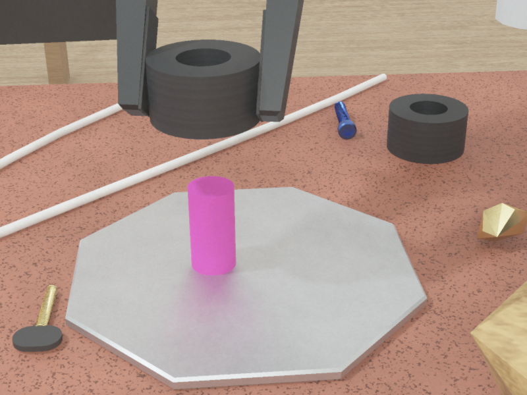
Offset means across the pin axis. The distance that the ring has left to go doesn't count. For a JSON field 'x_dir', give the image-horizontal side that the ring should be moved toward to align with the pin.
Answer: right
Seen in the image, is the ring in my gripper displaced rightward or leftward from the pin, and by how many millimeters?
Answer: Leftward, 0.8 mm
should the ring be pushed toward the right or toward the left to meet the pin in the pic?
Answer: toward the right
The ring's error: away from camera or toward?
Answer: Toward the camera.
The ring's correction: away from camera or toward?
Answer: Away from the camera.
